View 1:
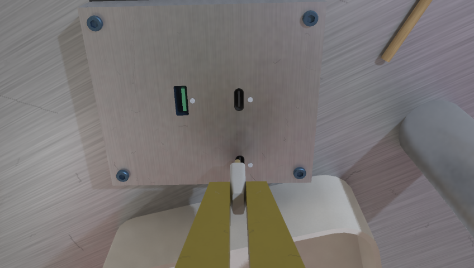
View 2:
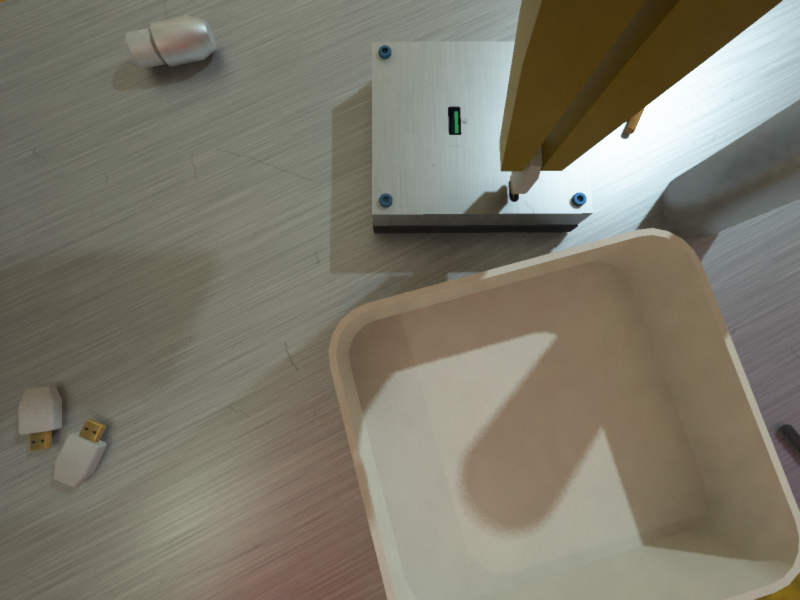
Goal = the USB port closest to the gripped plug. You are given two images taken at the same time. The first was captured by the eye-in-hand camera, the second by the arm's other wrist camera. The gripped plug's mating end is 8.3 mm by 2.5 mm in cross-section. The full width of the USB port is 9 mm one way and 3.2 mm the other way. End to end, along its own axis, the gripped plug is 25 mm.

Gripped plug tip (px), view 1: (237, 167)
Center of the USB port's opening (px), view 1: (240, 165)
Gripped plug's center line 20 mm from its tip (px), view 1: (238, 196)
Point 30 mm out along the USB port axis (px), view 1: (241, 209)
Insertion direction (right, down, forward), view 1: [0.01, -0.46, 0.89]
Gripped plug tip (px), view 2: (513, 184)
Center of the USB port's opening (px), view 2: (513, 190)
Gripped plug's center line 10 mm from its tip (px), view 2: (521, 172)
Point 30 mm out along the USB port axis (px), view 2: (540, 151)
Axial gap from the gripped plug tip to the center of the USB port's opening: 3 mm
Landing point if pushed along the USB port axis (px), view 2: (511, 188)
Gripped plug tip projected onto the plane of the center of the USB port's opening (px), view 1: (237, 163)

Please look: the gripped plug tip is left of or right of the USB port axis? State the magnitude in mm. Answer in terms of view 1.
Left, 1 mm

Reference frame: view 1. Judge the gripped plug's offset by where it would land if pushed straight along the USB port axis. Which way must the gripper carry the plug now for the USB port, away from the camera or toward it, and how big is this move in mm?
Away from the camera, 1 mm.

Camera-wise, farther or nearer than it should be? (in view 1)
Nearer
